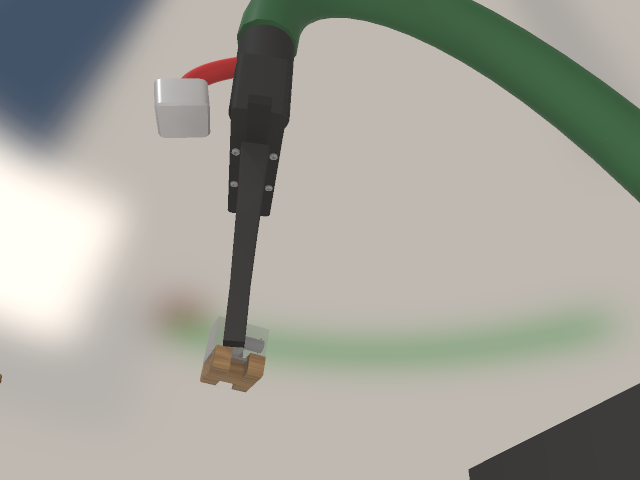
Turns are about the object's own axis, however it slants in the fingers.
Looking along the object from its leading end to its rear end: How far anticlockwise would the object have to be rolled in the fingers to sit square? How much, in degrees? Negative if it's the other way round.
15
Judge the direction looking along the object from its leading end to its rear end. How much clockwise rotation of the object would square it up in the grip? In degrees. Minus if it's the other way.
-15
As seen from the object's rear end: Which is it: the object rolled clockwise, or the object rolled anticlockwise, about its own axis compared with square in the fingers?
Anticlockwise
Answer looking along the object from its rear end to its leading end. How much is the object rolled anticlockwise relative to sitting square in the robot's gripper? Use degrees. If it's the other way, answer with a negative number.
15
